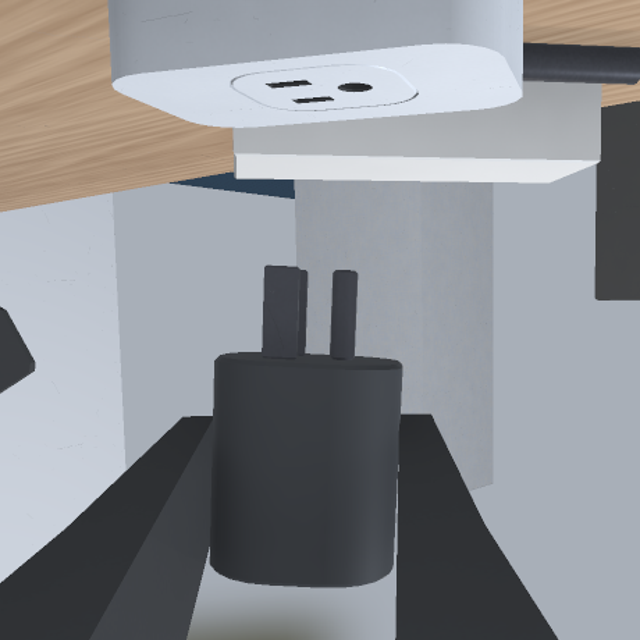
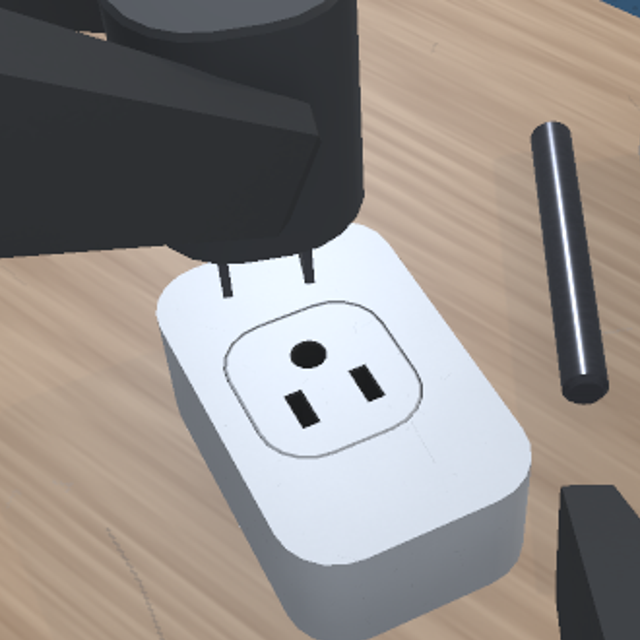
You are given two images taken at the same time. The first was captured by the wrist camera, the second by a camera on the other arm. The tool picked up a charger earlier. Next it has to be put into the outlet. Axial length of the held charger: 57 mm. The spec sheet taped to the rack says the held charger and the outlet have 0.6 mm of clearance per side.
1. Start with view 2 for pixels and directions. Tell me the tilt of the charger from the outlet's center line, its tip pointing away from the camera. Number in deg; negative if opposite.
3
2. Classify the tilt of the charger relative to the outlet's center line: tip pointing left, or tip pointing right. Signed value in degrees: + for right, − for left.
0
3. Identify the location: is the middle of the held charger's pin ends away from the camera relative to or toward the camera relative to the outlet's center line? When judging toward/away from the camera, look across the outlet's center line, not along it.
Toward
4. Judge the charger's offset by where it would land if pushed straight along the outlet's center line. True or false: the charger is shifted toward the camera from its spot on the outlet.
True
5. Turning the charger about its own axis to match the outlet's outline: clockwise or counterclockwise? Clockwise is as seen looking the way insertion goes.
Counterclockwise
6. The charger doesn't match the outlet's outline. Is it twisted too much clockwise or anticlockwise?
clockwise
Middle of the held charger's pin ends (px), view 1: (314, 268)
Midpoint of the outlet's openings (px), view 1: (326, 90)
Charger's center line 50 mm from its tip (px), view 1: (305, 528)
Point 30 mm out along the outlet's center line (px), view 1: (329, 247)
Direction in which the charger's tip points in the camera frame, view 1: [0.05, -0.99, -0.11]
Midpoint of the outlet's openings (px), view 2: (322, 376)
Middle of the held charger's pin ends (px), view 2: (261, 252)
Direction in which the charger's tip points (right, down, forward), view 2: [0.01, 0.55, 0.84]
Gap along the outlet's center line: 34.6 mm
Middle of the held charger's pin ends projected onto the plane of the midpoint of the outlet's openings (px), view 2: (280, 393)
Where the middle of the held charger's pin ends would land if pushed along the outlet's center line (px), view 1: (310, 79)
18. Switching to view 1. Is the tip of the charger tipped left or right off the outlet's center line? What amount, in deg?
Right, 3°
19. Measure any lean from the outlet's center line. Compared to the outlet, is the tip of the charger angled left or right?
Right.
